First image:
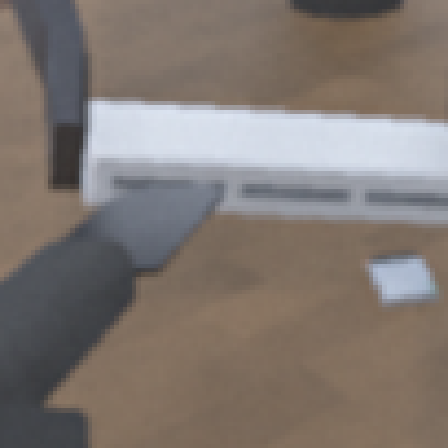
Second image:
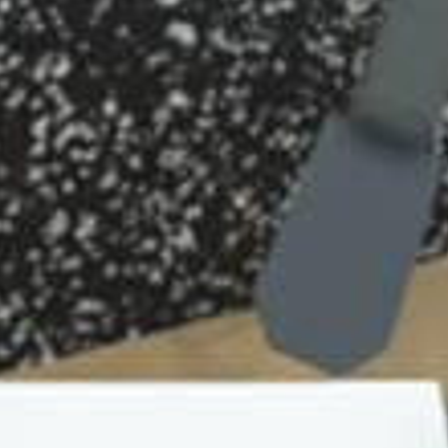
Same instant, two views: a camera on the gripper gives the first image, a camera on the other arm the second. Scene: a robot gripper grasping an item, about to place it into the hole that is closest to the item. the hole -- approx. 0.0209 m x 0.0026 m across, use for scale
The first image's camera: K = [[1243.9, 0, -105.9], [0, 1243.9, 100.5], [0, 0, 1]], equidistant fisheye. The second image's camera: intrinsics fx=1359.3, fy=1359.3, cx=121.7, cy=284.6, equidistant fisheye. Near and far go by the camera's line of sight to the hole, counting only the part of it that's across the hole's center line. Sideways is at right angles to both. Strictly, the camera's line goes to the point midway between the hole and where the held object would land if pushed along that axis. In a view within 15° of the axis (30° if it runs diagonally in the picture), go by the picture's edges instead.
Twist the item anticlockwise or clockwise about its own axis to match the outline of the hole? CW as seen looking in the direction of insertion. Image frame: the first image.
Clockwise
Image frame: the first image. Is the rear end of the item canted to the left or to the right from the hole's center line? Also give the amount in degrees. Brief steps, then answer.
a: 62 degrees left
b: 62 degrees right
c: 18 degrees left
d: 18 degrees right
Tip at (179, 185)
50 mm back along its center line: (87, 275)
If it were straight, that would be at (217, 297)
The difference has a component of 117.4 px to the left
At about 7.45 px/mm, that's 117.4 / 7.45 = 15.8 mm
Its rear end leans asin(15.8 / 50) = 18° that way, so its tip points to the right
So: c
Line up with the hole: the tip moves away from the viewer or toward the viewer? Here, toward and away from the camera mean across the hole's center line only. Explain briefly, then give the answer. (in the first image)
The first image: tip at (179, 185), hole at (169, 186)
The second image: tip at (305, 361), hole at (314, 408)
Let g be the gap along the axis, d the offset away from the first image's camera, and s the offset to the right in the first image
s ≈ 1.6 mm
In the first image it looks 0.3 mm out along the axis: 0.31 g + 0.95 d - 0.01 s = 0.3
In the second image it looks 6.0 mm out along the axis: 0.76 g - 0.54 d + 0.36 s = 6.0
Solving: g = 6.0 mm, d = -1.6 mm
So: Away
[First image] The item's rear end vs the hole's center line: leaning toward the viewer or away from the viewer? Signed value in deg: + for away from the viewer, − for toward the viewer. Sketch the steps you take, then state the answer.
Tip at (179, 185)
50 mm back along its center line: (87, 275)
If it were straight, that would be at (217, 297)
The difference has a component of 52.8 px toward the viewer
At about 6.87 px/mm, that's 52.8 / 6.87 = 7.7 mm
Its rear end leans asin(7.7 / 50) = 9° that way, so its tip points away from the viewer
So: -9
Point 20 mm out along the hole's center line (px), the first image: (181, 224)
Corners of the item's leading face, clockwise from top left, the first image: (150, 185), (207, 182), (207, 185), (151, 188)
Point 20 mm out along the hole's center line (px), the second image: (299, 296)
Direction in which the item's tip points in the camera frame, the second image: [-0.35, 0.66, -0.67]
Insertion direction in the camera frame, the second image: [0.00, 0.69, -0.72]
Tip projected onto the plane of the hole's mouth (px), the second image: (309, 396)
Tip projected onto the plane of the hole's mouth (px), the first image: (175, 175)
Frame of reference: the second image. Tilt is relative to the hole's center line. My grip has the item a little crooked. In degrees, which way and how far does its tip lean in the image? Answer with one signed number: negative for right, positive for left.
20°
